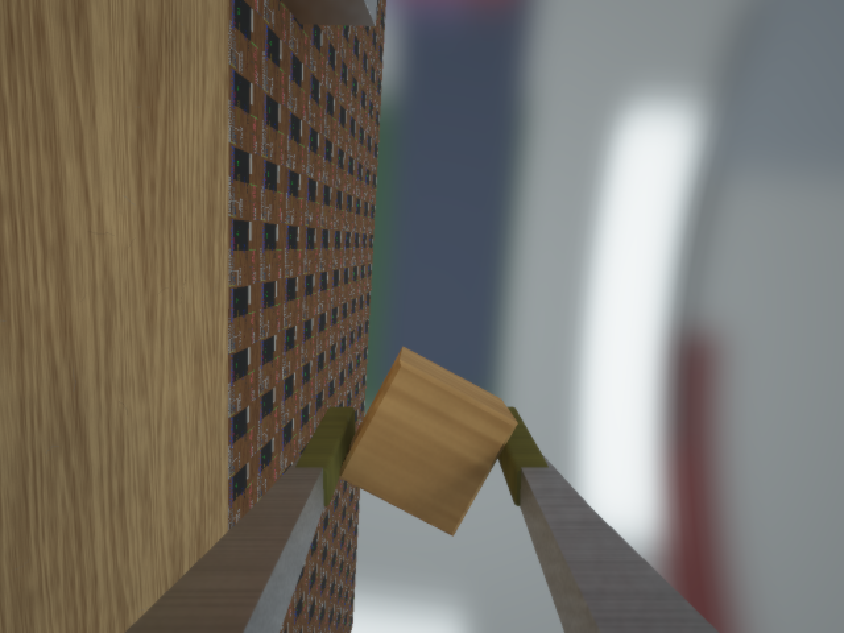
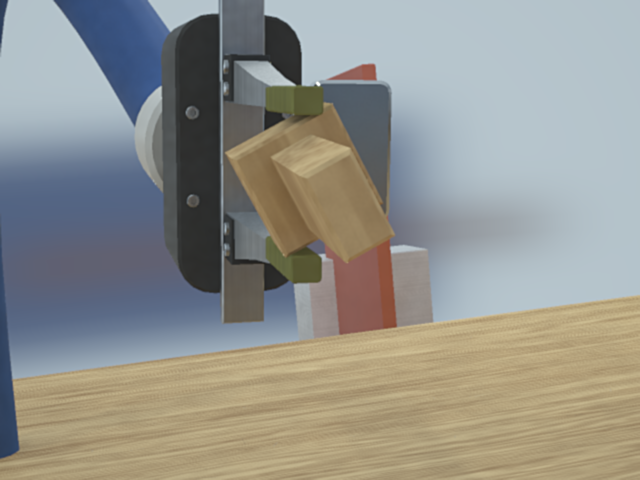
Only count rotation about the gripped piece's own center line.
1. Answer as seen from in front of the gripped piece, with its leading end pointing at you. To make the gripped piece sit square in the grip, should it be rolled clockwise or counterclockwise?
clockwise
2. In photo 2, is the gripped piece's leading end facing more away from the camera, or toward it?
toward
